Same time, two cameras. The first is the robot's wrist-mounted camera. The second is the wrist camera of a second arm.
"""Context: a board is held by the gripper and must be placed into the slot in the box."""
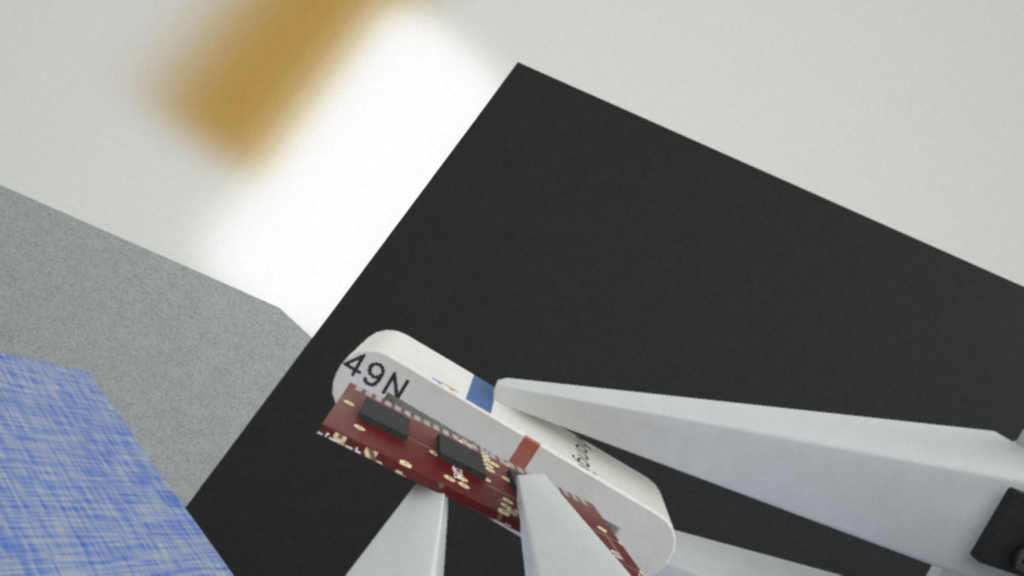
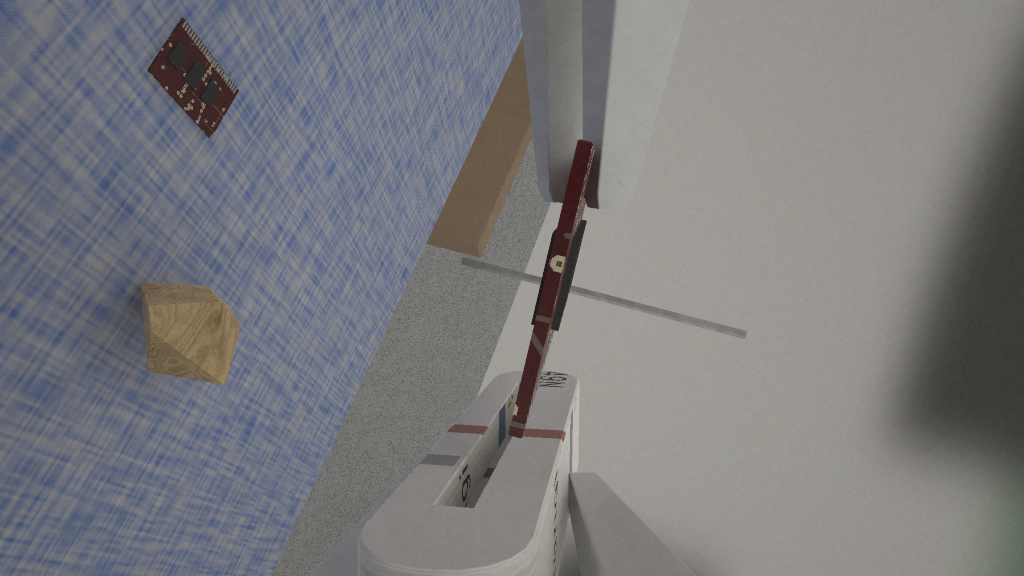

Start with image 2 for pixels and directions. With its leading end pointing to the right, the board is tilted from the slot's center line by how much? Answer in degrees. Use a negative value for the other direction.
-12
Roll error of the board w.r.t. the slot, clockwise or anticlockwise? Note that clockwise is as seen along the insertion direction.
anticlockwise
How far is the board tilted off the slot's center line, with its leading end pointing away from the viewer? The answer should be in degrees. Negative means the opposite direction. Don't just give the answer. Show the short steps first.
If it were straight, the board would be seen about 78° from end-on
It's seen about 72° from end-on
Its tail end leans 78 - 72 = 6° toward the viewer, so its leading end points away from the viewer
So: 6
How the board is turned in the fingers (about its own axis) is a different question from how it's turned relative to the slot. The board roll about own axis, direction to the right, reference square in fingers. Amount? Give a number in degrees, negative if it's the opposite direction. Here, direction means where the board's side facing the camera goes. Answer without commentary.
-30
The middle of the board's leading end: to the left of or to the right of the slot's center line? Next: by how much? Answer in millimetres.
5.0 mm right
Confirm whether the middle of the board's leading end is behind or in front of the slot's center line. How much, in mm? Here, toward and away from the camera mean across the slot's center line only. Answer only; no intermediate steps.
7.1 mm behind
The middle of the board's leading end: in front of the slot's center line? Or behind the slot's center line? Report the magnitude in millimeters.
7.1 mm behind
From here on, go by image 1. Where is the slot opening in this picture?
(499, 468)
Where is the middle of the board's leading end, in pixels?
(472, 448)
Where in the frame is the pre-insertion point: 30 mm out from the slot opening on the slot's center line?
(486, 555)
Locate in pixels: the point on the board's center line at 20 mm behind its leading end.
(481, 482)
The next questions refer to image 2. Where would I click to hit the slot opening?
(502, 425)
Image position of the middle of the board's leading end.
(537, 369)
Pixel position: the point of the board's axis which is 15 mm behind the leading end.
(560, 274)
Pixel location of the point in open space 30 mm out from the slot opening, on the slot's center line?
(504, 212)
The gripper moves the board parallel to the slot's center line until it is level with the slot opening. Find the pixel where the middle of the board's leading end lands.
(536, 412)
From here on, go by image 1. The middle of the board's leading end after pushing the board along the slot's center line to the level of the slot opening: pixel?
(476, 434)
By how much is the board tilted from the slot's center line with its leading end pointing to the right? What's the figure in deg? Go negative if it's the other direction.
-9
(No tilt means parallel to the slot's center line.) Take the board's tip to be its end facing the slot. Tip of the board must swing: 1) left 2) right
2
